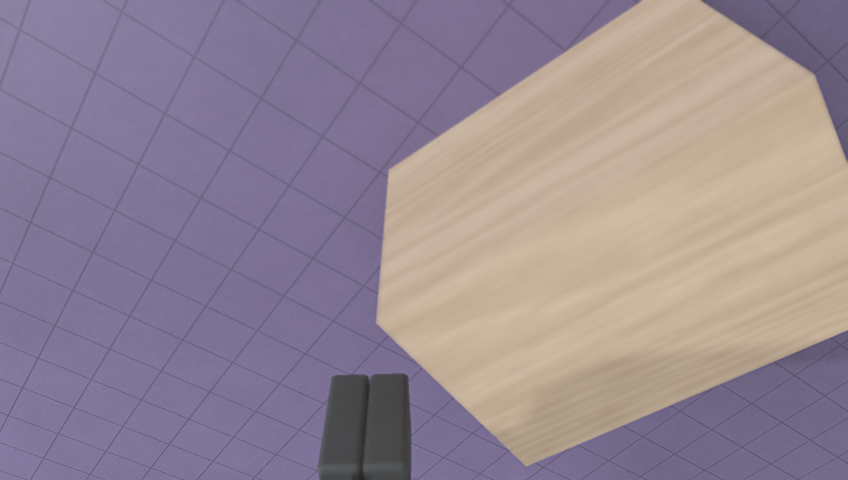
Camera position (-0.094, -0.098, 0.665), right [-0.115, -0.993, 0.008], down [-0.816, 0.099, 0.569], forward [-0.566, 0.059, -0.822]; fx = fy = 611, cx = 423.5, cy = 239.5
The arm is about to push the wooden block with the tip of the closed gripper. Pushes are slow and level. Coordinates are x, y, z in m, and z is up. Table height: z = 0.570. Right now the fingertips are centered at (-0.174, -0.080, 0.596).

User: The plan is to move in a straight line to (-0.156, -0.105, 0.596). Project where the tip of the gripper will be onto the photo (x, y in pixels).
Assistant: (514, 313)

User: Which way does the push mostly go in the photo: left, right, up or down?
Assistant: right

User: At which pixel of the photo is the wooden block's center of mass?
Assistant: (598, 226)

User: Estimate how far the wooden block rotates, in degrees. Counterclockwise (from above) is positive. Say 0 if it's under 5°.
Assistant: 0
